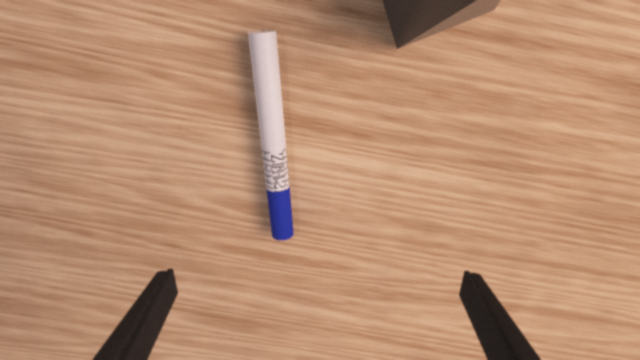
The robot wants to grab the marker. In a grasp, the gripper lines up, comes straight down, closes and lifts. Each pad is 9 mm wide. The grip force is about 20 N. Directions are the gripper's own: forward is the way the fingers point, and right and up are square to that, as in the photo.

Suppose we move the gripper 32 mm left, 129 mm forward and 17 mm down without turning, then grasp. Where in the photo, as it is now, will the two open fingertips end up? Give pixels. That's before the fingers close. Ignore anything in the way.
(198, 157) and (335, 158)

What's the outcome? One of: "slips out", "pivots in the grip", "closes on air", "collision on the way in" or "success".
closes on air

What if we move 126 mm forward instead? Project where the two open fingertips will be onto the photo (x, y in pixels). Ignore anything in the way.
(248, 132) and (391, 133)

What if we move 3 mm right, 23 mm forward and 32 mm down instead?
(217, 304) and (435, 305)

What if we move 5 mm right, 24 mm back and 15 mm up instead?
(150, 301) and (529, 304)
